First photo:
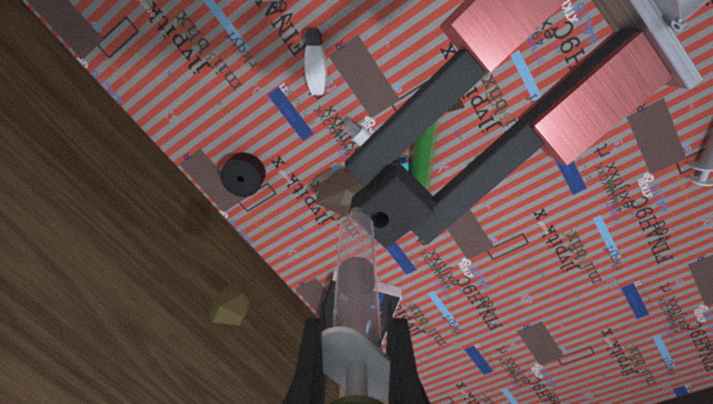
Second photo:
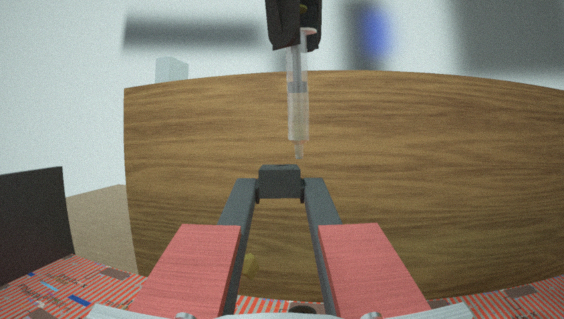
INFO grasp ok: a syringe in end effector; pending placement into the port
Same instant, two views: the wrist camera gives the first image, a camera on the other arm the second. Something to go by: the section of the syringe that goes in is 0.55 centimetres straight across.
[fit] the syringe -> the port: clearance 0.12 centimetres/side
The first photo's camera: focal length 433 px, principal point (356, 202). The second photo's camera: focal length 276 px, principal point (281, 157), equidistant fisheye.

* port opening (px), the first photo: (379, 219)
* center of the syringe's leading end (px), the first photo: (356, 211)
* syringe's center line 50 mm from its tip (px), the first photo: (356, 294)
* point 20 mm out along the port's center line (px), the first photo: (377, 249)
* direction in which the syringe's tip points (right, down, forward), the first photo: [0.00, -0.45, 0.89]
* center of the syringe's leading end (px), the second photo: (299, 158)
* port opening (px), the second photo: (282, 165)
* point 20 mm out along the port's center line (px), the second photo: (281, 131)
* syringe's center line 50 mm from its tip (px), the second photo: (297, 73)
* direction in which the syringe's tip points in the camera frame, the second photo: [0.03, 0.99, 0.16]
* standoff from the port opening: 4.0 mm
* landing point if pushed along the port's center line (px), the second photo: (299, 164)
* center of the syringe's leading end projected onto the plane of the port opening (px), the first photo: (357, 206)
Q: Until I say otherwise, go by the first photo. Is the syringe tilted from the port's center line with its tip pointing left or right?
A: left
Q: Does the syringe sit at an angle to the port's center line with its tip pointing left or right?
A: left
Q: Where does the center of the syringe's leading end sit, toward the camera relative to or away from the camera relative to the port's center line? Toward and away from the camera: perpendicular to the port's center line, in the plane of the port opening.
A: toward
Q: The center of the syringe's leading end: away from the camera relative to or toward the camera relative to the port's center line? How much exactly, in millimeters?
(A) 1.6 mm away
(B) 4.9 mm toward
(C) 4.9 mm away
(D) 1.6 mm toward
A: B
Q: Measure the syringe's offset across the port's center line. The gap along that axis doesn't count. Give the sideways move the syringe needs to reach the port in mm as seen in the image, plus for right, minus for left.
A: +9.4 mm
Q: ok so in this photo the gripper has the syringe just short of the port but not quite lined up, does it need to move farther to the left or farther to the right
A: farther to the right
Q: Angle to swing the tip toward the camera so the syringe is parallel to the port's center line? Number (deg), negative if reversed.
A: +3.6
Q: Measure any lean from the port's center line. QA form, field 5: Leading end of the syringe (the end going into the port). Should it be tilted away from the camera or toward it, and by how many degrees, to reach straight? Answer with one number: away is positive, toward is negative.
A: -3.6°
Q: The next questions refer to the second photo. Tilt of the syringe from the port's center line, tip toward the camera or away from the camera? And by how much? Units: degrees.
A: away, 5.8°
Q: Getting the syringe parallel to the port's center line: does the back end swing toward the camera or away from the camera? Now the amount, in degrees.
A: away, 5.8°
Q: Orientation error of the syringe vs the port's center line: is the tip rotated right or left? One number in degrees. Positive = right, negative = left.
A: +1.1
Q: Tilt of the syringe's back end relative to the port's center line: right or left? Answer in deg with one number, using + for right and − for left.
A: -1.1
